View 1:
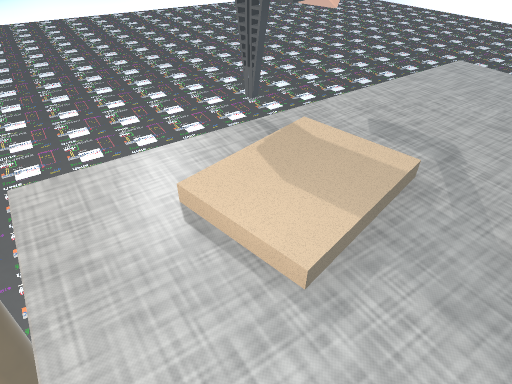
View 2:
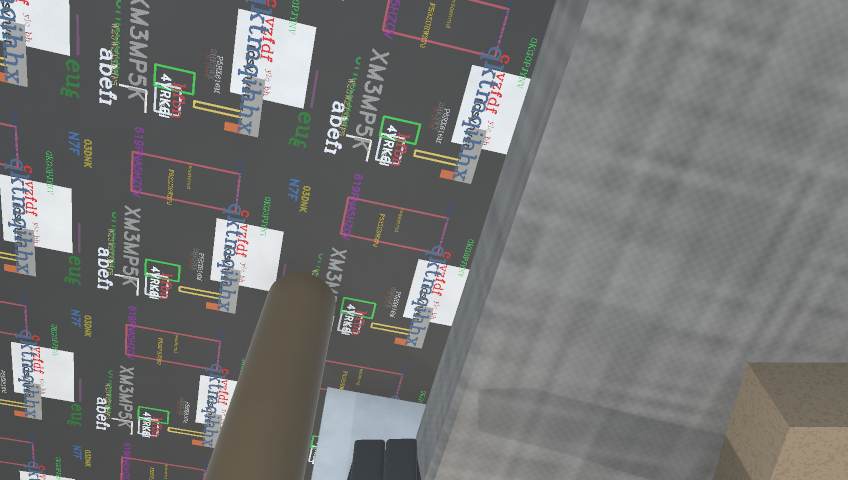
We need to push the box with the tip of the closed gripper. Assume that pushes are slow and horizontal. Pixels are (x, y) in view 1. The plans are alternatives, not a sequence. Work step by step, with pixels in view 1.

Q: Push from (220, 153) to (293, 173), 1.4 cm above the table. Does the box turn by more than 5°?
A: Center of mass: (304, 180)
The line of the push goes through the center of mass.
That leaves almost no lever to turn it.
Answer: No

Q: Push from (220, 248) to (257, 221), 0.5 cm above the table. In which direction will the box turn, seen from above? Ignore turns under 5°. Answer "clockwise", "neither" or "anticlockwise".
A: Center of mass: (304, 180)
Looking along the push, its line passes 0.3 cm right of the center of mass.
That leaves almost no lever to turn it.
Answer: neither
